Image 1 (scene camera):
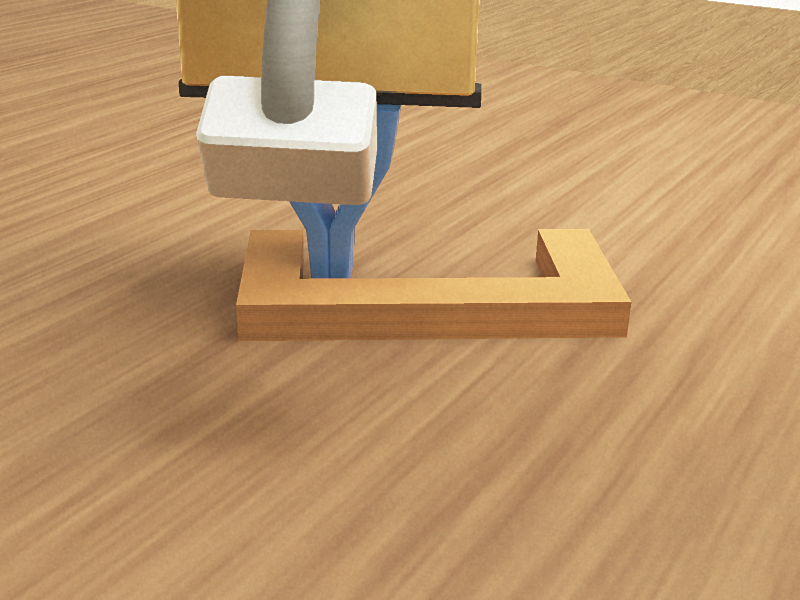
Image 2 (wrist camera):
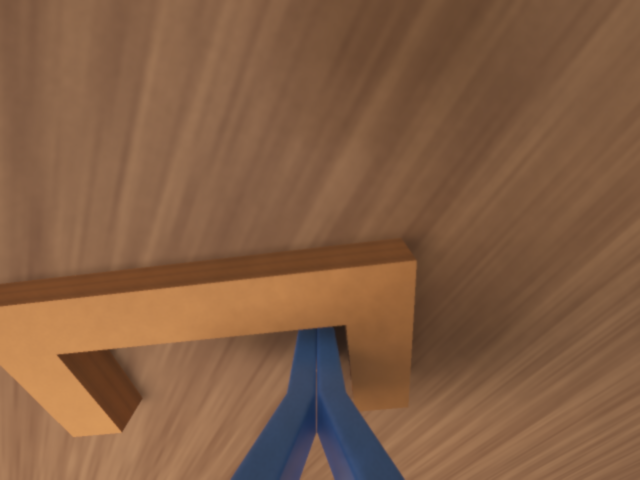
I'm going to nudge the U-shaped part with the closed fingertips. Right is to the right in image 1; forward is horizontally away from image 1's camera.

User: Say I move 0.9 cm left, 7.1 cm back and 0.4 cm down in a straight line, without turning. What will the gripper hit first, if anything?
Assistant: The U-shaped part
